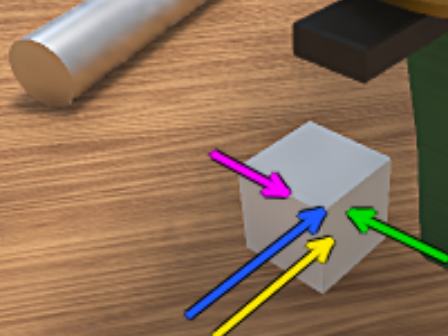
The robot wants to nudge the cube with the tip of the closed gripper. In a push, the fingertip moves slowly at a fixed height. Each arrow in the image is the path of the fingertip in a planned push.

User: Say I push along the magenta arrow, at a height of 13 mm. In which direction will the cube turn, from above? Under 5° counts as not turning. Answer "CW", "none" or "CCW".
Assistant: none
